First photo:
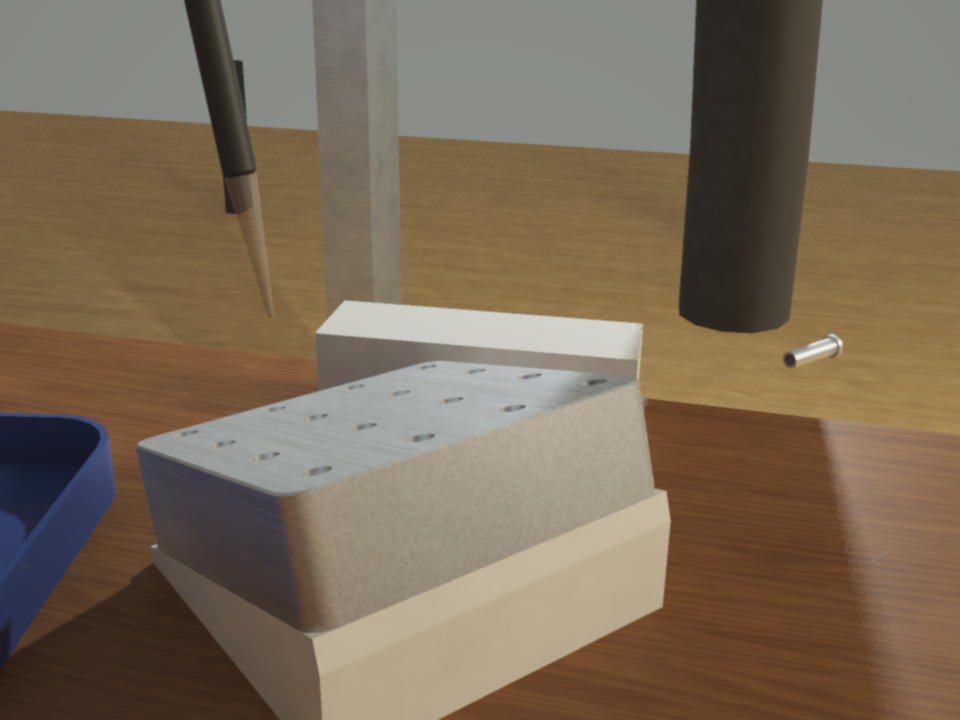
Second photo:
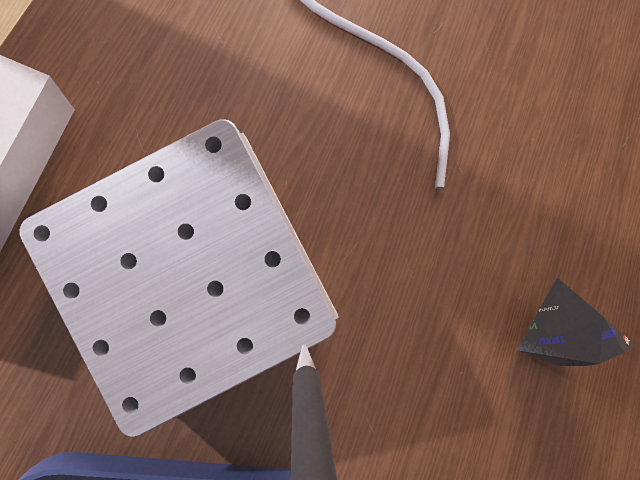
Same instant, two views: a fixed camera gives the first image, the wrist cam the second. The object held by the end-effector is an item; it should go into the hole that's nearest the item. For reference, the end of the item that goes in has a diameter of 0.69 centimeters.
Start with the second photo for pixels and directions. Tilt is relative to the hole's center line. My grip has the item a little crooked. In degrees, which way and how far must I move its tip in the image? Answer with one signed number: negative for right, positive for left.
-3.4°

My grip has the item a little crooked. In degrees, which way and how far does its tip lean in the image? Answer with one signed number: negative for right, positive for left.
3.4°

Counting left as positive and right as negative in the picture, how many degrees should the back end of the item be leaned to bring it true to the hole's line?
3.4°

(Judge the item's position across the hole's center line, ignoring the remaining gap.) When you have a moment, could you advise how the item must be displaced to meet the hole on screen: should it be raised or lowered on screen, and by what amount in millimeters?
Raised, 3.4 mm

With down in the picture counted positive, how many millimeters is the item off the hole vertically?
3.4 mm

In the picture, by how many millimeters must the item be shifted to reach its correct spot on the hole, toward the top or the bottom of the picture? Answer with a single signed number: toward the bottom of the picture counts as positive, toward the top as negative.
-3.4 mm

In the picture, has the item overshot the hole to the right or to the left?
It has overshot to the right.

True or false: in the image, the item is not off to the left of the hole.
True
